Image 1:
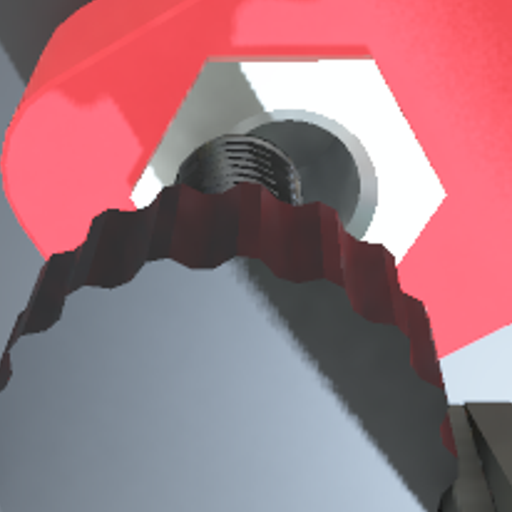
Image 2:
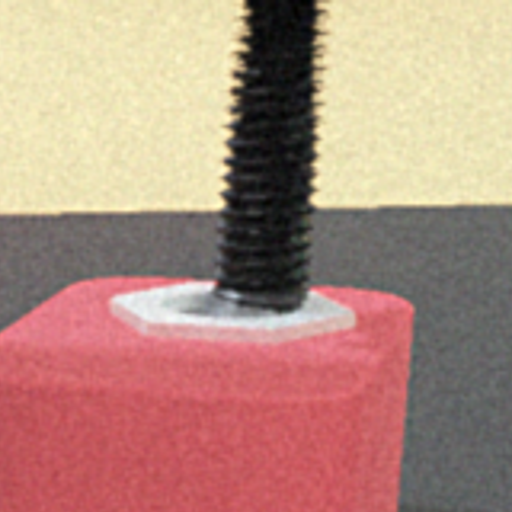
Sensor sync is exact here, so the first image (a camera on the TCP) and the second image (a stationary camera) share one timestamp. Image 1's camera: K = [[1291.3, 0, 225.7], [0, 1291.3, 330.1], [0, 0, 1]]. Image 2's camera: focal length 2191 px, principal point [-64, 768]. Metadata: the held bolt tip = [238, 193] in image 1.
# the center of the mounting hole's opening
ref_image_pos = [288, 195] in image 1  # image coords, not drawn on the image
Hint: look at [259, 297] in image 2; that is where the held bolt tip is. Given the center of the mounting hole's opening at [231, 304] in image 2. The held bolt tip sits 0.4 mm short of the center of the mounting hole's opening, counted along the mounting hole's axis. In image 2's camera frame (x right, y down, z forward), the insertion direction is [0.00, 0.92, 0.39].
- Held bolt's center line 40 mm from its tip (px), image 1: [220, 426]
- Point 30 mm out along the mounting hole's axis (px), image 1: [306, 353]
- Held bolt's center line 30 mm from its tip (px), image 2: [281, 29]
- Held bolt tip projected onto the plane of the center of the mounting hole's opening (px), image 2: [259, 300]
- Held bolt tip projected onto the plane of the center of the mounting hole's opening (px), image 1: [238, 191]

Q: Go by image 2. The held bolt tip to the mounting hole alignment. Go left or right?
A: Left

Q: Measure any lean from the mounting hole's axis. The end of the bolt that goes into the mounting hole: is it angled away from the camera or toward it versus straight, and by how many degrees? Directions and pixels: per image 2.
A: Toward the camera, 2°

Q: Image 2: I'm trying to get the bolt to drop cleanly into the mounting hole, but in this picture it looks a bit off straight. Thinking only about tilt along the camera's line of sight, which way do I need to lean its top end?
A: Toward the camera

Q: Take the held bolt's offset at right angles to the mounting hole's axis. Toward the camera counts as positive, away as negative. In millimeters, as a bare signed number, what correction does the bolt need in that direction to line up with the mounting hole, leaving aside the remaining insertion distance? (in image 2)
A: 3.2

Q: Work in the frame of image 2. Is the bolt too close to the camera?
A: No.

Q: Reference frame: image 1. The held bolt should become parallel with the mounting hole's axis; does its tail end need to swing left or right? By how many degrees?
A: Right, 2 degrees
